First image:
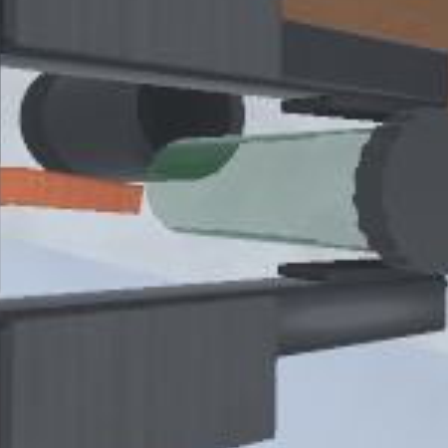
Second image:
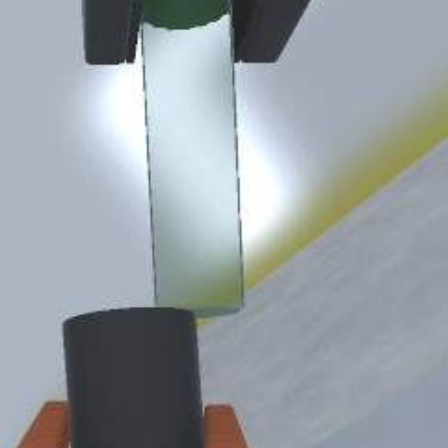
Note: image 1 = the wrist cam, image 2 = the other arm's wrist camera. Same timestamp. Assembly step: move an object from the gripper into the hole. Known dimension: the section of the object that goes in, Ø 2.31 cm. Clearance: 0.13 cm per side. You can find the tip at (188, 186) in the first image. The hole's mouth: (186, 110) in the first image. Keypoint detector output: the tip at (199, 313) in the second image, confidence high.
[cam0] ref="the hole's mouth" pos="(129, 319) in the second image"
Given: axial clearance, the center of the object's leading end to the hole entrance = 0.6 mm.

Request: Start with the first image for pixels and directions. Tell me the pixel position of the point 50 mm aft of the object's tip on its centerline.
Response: (315, 189)
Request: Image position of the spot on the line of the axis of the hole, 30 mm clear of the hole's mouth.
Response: (261, 101)
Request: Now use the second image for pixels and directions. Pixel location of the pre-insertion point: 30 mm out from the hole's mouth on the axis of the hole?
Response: (120, 202)
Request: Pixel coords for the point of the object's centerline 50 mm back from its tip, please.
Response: (190, 115)
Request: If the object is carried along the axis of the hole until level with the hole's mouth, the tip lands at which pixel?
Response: (200, 315)
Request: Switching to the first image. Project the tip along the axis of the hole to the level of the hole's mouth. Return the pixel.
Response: (187, 186)
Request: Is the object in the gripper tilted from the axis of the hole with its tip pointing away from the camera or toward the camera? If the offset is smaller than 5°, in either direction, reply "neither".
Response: neither
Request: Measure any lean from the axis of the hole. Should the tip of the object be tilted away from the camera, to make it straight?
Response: No
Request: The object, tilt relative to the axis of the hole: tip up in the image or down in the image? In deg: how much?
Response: Up, 0.5°
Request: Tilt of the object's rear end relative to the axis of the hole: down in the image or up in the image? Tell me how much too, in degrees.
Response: Down, 0.5°
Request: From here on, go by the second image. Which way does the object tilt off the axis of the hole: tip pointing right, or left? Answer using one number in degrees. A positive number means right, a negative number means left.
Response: -1.1
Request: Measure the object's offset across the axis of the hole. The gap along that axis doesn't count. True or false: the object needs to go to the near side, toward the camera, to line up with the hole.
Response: True
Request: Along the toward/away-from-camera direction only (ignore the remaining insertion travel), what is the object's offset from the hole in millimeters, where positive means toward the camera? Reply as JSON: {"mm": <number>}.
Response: {"mm": -2.7}
